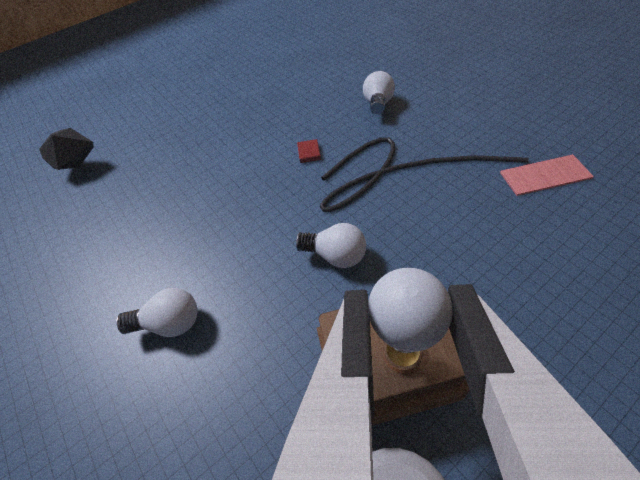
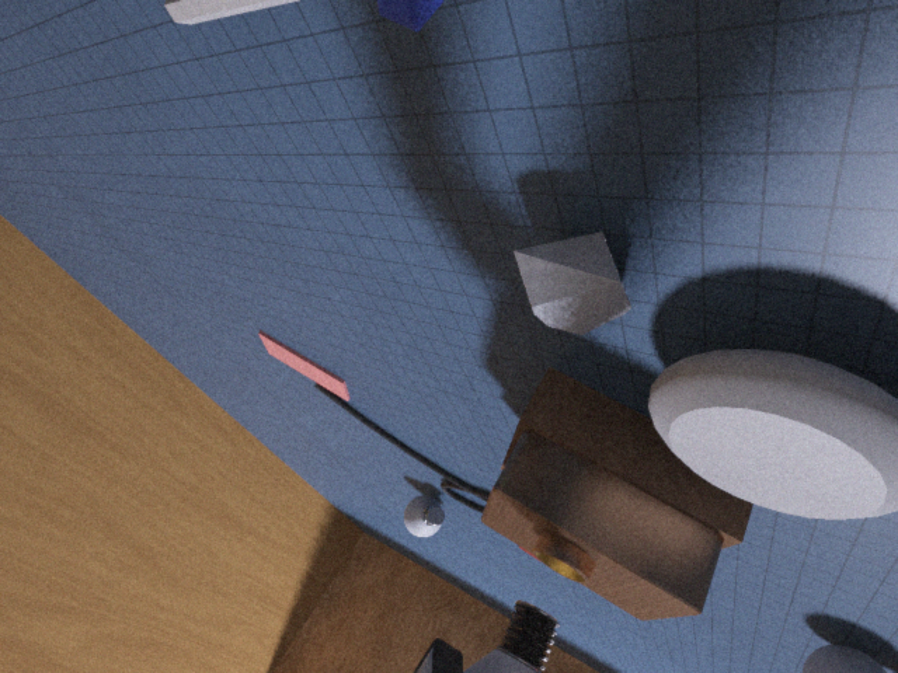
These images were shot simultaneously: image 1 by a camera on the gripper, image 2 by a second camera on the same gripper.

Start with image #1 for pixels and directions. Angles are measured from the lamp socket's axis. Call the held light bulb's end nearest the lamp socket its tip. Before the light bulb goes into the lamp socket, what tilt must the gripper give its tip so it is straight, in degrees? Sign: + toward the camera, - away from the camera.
+2°

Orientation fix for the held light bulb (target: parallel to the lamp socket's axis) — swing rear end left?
no

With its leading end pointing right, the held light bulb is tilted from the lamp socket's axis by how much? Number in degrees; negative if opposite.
2
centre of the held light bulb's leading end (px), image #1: (405, 338)
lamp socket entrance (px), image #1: (402, 349)
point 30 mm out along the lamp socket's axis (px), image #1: (408, 323)
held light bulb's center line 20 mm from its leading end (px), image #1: (407, 321)
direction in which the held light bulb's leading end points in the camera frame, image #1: [0.14, 0.57, 0.81]
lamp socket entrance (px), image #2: (559, 567)
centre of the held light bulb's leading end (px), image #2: (538, 611)
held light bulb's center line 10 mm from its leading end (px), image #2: (524, 647)
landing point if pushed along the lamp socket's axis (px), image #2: (558, 566)
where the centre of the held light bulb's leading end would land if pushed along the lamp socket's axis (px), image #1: (403, 349)

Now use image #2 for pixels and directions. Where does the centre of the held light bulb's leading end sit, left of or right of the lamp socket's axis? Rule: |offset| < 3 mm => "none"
none

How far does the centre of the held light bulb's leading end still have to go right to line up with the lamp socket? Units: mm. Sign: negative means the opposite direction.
0.4
